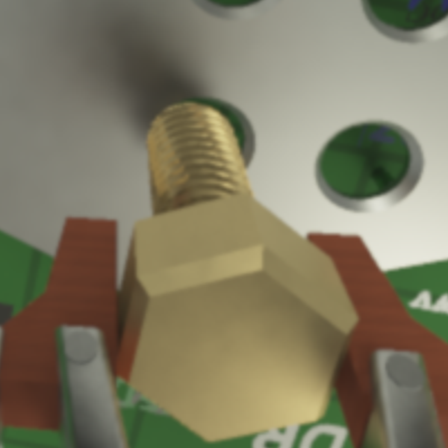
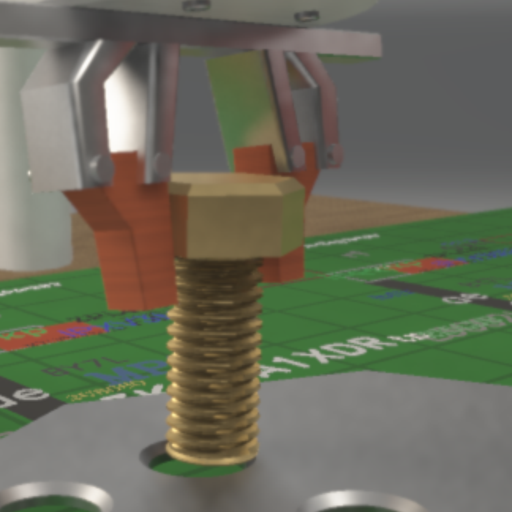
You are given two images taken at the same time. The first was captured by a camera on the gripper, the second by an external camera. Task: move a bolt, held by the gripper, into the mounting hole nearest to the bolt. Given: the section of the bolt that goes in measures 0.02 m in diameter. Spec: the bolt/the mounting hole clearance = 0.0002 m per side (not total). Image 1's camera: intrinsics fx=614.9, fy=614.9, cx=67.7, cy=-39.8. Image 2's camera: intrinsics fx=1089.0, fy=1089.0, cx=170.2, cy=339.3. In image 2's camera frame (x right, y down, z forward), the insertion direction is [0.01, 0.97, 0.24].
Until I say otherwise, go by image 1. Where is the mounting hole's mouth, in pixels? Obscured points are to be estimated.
(202, 145)

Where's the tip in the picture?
(189, 139)

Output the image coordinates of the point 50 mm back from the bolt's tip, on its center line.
(226, 319)

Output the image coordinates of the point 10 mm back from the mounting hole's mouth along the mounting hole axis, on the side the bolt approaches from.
(209, 170)

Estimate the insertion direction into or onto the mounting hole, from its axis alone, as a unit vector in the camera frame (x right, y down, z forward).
[0.05, -0.27, 0.96]

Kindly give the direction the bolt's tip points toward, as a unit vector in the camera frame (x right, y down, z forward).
[0.08, -0.26, 0.96]

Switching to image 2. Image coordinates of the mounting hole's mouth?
(197, 456)

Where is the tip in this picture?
(212, 452)

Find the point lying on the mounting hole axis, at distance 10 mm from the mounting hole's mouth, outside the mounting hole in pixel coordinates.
(197, 410)

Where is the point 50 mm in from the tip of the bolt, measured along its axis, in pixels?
(216, 212)

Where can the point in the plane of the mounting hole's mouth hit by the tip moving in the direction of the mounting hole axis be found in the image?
(212, 453)

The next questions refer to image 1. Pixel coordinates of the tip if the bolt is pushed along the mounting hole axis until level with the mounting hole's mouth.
(189, 138)

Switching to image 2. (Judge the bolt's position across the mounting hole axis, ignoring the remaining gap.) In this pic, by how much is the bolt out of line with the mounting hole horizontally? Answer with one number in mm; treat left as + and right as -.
-3.1 mm

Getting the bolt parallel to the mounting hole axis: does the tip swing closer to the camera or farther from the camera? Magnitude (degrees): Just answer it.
farther, 1°

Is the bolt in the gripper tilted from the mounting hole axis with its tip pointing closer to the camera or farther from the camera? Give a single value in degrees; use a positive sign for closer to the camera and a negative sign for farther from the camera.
+1
